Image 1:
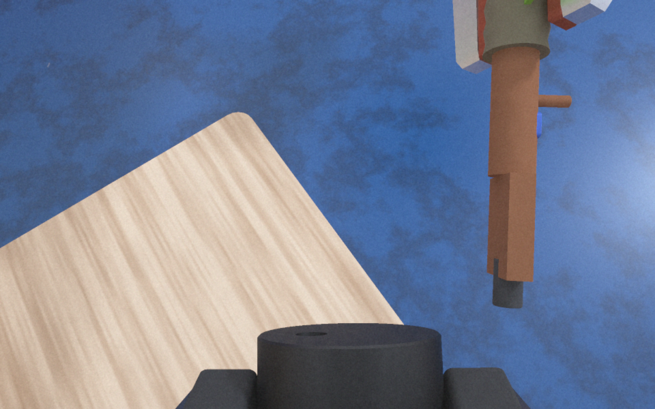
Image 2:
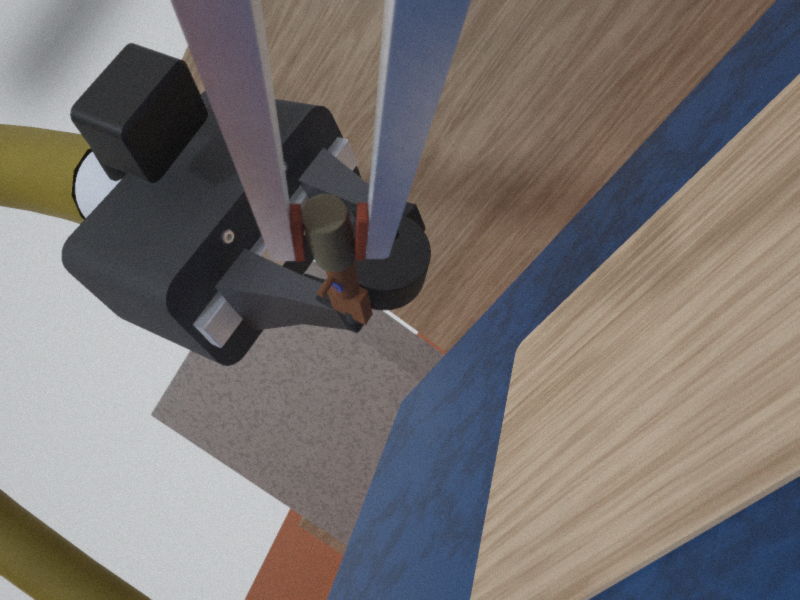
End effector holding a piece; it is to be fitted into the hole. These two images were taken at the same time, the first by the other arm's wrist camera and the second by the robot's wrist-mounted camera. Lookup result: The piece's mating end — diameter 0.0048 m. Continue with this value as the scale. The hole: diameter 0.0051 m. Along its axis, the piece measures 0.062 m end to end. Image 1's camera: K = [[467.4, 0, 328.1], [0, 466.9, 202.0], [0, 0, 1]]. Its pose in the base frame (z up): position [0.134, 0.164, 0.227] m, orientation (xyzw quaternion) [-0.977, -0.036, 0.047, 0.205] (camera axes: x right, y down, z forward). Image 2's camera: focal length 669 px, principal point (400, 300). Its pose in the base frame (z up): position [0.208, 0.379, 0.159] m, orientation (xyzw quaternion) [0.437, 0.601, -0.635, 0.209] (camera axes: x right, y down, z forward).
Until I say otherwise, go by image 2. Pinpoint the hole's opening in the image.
(391, 234)

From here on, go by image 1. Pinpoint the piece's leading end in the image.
(507, 305)

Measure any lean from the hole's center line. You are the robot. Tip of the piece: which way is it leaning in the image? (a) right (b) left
b

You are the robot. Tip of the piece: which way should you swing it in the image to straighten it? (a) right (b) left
a

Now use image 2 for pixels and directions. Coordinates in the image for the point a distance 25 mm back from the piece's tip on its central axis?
(344, 283)

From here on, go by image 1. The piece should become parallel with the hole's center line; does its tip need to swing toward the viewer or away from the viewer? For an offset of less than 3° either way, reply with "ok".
Toward

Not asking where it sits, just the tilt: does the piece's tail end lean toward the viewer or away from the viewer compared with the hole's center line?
Toward

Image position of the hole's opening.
(311, 334)

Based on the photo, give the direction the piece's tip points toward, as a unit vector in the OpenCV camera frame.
[-0.05, 1.00, -0.04]

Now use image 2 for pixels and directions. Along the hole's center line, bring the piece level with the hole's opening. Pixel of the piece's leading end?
(354, 321)

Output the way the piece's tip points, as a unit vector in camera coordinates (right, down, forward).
[0.05, 0.39, 0.92]

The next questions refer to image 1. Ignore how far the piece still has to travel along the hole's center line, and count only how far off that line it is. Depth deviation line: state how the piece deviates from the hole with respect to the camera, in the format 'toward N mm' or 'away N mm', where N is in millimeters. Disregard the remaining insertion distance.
away 9.3 mm

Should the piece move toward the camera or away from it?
toward

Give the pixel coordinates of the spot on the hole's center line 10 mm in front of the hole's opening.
(310, 271)

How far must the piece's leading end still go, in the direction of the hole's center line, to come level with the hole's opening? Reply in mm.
3.6 mm

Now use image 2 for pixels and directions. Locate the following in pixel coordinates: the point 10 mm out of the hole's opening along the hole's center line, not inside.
(393, 218)

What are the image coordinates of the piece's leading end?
(354, 317)

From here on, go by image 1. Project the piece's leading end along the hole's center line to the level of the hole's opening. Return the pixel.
(508, 327)

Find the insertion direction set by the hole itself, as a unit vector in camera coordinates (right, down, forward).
[0.02, 0.99, -0.15]

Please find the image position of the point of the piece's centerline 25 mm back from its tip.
(512, 159)

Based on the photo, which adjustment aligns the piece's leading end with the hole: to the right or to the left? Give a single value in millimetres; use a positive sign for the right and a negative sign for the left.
-32.1

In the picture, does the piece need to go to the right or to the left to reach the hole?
It needs to go to the left.
